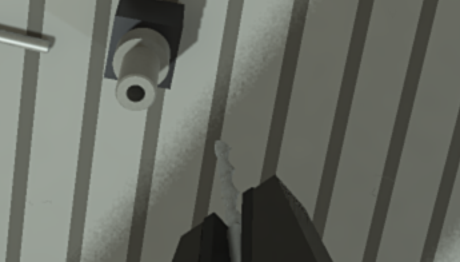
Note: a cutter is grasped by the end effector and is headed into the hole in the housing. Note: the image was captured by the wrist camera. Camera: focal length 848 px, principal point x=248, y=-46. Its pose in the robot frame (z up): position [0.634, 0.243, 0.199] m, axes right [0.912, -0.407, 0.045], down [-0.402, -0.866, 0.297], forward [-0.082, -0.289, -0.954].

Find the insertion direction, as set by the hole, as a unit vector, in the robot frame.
[0.00, 0.00, -1.00]
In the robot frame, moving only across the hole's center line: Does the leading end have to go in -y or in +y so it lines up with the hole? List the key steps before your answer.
Move right ≈ -18.4 mm, along [0.87, -0.49, 0.00]
Move away from the camera ≈ -3.5 mm, along [-0.49, -0.87, 0.00]
y: -18.4 × -0.49 + -3.5 × -0.87 = 12.1 mm
=> +y
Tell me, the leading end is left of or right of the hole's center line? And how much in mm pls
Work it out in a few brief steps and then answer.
Leading end at x=222, y=144, hole at x=135, y=93
Gap along the axis ≈ 13.1 mm
Pushed straight in, it lands at x=221, y=113
Its miss has a component of 87.0 px right
Scale that way ≈ 4.74 px/mm
Offset = 87.0 / 4.74 = 18.4 mm
=> 18.4 mm right
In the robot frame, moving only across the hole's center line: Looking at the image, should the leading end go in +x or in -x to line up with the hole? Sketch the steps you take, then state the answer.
Move right ≈ -18.4 mm, along [0.87, -0.49, 0.00]
Move away from the camera ≈ -3.5 mm, along [-0.49, -0.87, 0.00]
x: -18.4 × 0.87 + -3.5 × -0.49 = -14.3 mm
=> -x
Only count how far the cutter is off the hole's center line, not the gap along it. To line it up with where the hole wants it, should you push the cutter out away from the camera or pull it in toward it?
Pull in
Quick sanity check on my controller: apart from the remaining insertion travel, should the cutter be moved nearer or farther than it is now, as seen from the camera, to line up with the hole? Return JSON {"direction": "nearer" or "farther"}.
{"direction": "nearer"}
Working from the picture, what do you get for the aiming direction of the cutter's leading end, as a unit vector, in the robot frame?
[-0.07, -0.01, -1.00]
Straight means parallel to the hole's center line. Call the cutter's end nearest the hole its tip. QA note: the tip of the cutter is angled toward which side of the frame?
Left
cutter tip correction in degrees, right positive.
3
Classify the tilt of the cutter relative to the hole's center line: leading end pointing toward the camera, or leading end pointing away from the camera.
away
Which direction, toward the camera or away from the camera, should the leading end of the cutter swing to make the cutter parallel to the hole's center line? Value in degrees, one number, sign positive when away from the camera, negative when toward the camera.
-2
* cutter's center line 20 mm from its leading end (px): x=231, y=199
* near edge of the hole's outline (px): x=136, y=84
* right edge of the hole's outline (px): x=145, y=94
